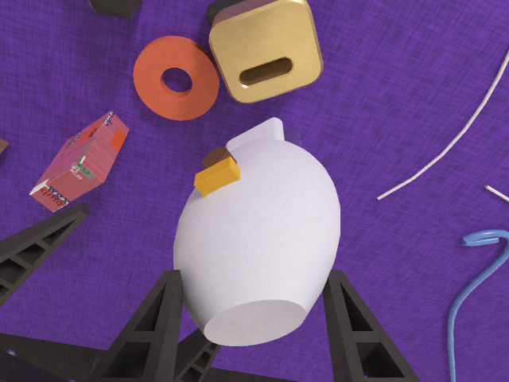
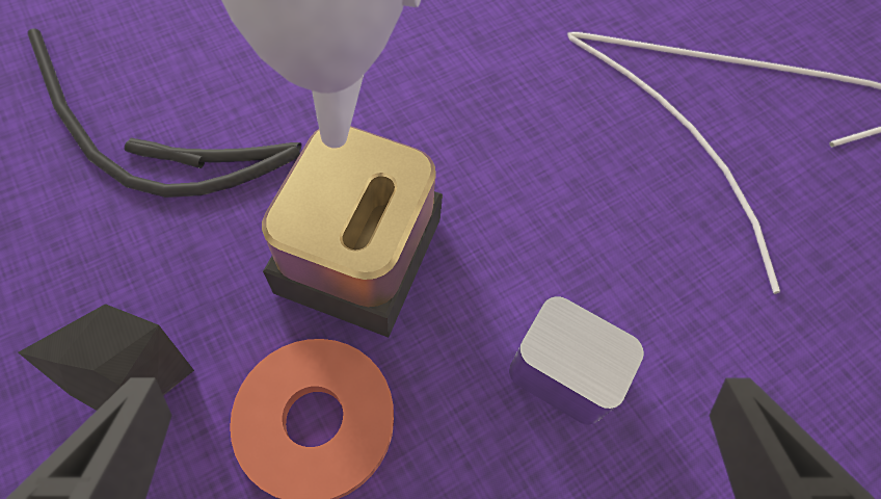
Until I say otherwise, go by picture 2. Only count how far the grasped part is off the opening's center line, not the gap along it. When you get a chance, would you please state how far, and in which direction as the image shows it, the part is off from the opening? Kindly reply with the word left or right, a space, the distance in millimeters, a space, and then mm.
left 3 mm

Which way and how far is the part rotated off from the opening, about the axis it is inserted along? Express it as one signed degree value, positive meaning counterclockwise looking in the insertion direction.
+13°

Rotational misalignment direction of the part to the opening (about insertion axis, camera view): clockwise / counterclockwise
counterclockwise

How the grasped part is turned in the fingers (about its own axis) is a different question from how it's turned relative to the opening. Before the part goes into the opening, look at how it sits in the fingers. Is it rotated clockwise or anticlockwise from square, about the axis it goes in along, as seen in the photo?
It's rotated anticlockwise from square.

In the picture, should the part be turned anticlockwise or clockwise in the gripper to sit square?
clockwise

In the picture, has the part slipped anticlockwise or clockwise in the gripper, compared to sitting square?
anticlockwise

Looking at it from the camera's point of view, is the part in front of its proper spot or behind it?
front

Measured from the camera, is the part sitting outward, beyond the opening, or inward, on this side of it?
Inward
